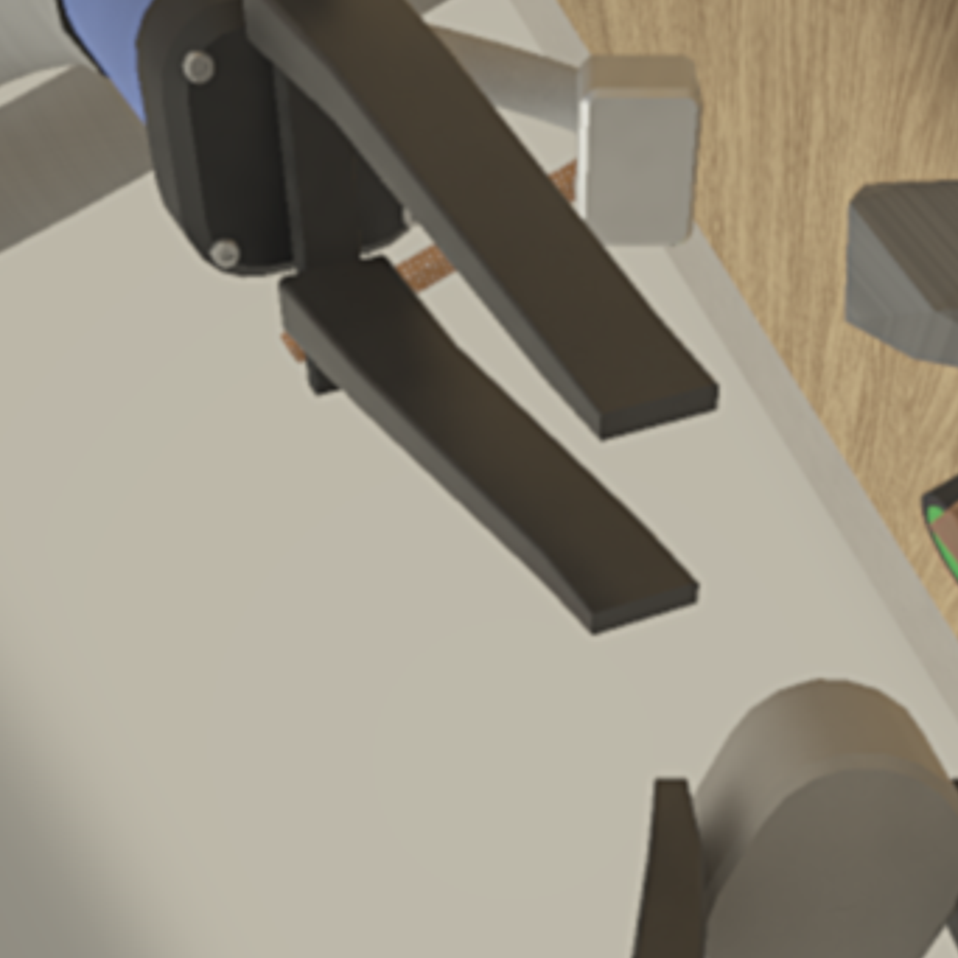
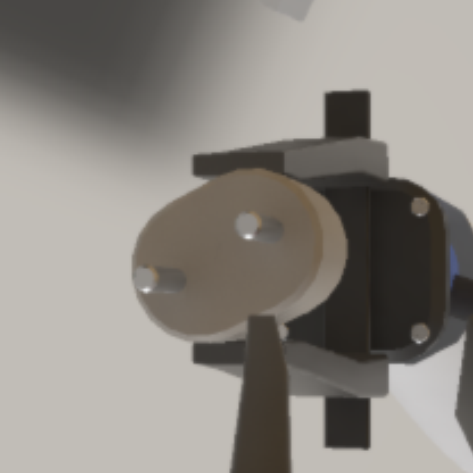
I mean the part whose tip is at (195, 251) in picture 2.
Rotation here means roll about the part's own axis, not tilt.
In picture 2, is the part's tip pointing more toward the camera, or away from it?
toward

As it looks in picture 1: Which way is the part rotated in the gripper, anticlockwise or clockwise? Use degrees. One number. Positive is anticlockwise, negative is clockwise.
-26

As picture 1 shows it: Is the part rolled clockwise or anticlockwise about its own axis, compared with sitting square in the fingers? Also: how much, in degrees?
clockwise, 26 degrees

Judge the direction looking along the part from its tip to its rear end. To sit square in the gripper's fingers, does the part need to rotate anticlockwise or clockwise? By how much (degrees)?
clockwise, 26 degrees
